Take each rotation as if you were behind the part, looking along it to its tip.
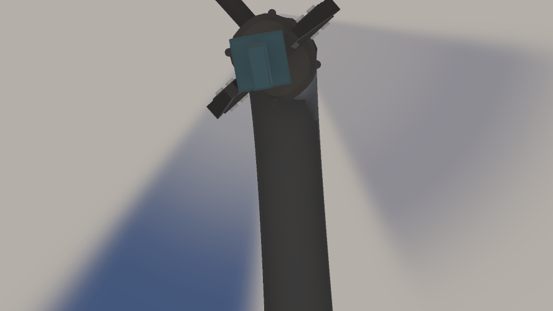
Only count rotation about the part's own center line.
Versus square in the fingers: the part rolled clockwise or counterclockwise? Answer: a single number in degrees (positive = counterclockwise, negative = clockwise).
32
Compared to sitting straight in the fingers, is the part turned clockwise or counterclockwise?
Counterclockwise
